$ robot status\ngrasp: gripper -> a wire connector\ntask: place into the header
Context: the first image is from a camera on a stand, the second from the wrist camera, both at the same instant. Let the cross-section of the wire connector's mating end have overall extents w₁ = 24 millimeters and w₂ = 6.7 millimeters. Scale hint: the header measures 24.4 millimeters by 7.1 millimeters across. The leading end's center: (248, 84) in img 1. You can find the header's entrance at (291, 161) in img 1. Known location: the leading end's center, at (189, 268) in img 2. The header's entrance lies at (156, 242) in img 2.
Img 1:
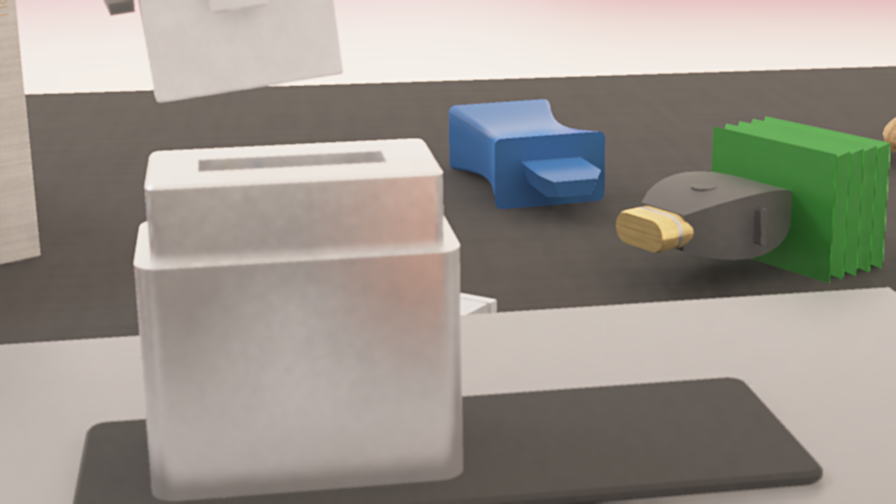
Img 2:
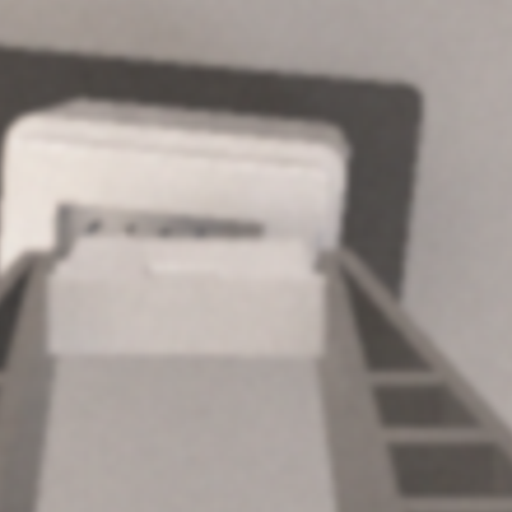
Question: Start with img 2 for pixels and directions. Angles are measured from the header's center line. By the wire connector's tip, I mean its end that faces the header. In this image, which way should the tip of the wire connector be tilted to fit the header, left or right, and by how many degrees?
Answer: Right, 6 degrees

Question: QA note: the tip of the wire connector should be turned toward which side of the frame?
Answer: Right

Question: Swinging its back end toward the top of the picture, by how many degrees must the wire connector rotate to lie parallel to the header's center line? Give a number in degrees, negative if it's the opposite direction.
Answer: 1

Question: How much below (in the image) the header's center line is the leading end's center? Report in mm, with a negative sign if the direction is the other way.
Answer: 1.2

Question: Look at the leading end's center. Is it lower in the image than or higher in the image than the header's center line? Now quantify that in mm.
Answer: 1.2 mm lower

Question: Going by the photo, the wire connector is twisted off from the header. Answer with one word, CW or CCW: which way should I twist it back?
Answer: CW

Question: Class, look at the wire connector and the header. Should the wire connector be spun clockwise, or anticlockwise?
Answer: clockwise

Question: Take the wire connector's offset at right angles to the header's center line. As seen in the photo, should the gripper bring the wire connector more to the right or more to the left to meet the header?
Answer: It should bring it more to the left.

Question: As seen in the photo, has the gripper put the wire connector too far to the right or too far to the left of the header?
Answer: It has put it too far to the right.

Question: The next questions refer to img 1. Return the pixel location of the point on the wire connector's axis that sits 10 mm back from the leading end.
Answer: (236, 7)

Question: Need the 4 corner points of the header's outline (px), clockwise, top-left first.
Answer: (198, 159), (381, 150), (387, 162), (197, 172)

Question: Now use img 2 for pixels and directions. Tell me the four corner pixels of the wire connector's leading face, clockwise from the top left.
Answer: (78, 237), (301, 238), (299, 299), (79, 298)

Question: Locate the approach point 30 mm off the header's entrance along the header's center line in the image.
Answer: (114, 292)

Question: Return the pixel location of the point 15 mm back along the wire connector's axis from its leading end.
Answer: (187, 298)

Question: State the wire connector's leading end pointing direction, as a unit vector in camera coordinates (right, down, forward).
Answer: [0.02, -0.20, 0.98]

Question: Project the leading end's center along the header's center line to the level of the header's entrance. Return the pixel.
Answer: (199, 252)

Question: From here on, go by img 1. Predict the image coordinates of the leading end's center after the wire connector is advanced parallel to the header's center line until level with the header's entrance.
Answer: (252, 161)
